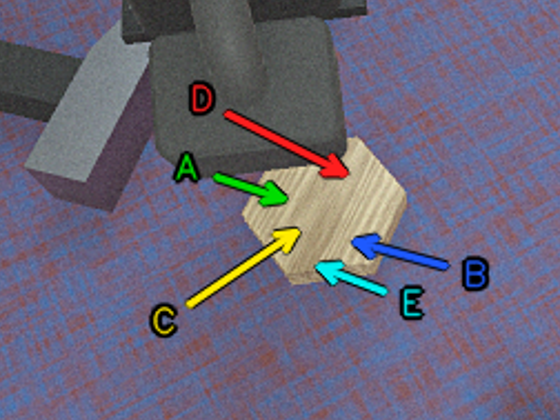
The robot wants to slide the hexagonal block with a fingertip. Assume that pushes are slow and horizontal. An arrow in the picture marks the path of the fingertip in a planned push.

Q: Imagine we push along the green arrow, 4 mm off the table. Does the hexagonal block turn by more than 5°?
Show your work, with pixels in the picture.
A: The push goes from [216, 177] to [282, 199].
In the picture, it goes mostly right.
The center of mass is at [326, 209].
The push's line passes through the center of mass.
Pushing right, through the center of mass, slides it with almost no turn.
Answer: No
